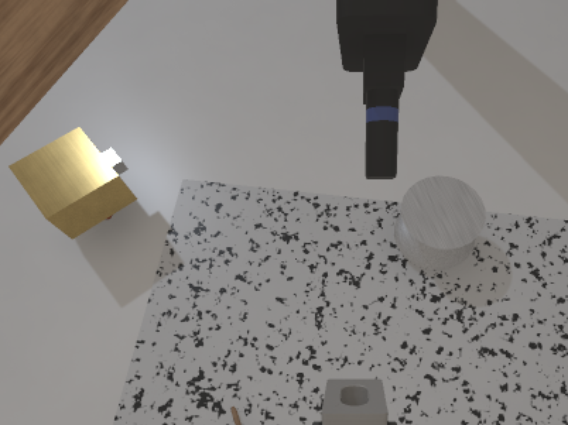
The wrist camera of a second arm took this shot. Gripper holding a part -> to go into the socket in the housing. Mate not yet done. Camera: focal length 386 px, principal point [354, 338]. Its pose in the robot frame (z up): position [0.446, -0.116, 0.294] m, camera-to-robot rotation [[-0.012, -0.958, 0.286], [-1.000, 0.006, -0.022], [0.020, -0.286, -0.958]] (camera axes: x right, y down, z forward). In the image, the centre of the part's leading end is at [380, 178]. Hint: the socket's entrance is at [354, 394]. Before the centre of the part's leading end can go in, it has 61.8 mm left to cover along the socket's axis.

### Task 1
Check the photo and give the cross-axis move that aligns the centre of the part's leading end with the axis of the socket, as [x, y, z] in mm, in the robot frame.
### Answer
[-1.1, 7.0, 1.8]
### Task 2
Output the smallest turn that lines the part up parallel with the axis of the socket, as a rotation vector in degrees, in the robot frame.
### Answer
[0, 4, 0]
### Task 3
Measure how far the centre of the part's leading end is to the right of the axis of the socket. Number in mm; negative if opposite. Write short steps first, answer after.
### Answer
Tip at [380, 178], socket at [354, 394]
Gap along the axis ≈ 61.8 mm
Pushed straight in, it lands at [376, 391]
Its miss has a component of 22.2 px to the right
Scale that way ≈ 3.24 px/mm
Offset = 22.2 / 3.24 = 6.9 mm
Answer: 6.9
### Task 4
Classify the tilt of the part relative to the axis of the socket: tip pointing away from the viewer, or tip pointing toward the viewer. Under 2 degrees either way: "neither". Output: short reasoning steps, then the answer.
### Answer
Tip at [380, 178]
30 mm back along its center line: [382, 43]
If it were straight, that would be at [382, 47]
The difference has a component of 3.8 px toward the viewer
At about 1.89 px/mm, that's 3.8 / 1.89 = 2.0 mm
Its rear end leans asin(2.0 / 30) = 4° that way, so its tip points away from the viewer
Answer: Away
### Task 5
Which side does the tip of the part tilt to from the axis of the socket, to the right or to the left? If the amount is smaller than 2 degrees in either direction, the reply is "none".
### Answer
none
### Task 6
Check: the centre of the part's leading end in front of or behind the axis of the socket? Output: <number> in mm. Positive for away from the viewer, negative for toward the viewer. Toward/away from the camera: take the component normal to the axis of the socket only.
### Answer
2.5
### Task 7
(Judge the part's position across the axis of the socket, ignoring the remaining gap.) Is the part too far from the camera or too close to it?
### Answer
Too far from the camera, by 2.5 mm.
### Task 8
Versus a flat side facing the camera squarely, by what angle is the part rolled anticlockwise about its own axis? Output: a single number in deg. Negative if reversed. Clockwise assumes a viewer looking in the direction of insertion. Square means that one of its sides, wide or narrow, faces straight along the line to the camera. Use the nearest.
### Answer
3
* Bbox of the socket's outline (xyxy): [340, 385, 368, 405]
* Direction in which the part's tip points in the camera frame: [0.00, 0.94, 0.33]
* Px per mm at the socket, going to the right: 3.3
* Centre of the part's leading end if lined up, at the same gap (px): [354, 176]
